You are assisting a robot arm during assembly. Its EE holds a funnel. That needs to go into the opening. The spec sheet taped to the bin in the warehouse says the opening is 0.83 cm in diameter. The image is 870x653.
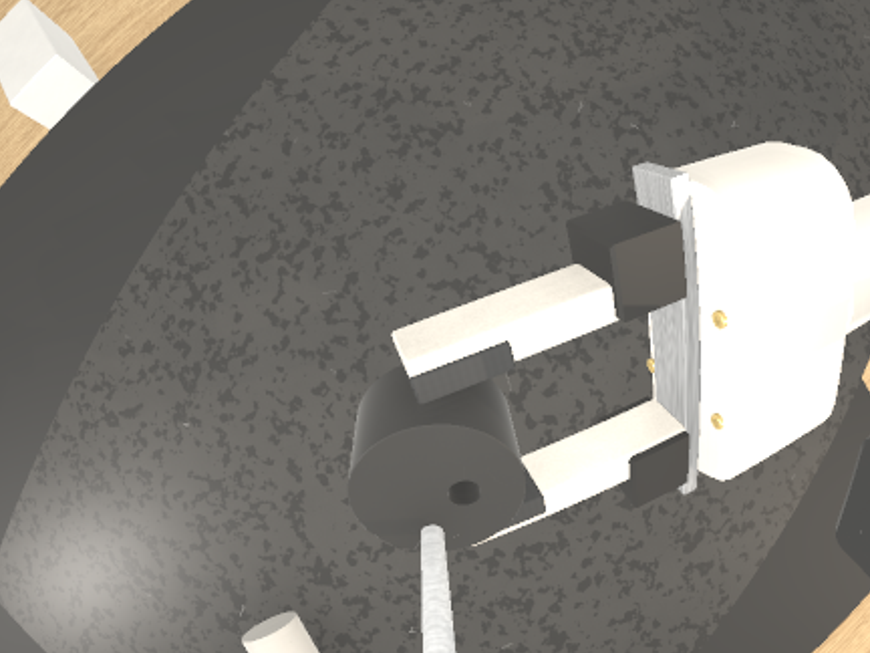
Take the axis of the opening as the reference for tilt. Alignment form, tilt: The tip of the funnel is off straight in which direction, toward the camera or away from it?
The tip is off straight by 3.4° toward the camera.
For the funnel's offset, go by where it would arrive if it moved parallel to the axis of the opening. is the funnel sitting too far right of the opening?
no
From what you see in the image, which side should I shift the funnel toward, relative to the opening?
The right
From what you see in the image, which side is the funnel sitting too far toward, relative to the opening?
The left
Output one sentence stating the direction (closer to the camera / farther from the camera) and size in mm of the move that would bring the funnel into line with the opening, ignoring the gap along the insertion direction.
Move it 11 mm closer to the camera.
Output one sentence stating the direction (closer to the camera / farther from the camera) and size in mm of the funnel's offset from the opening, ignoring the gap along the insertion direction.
The funnel is 11 mm farther from the camera.
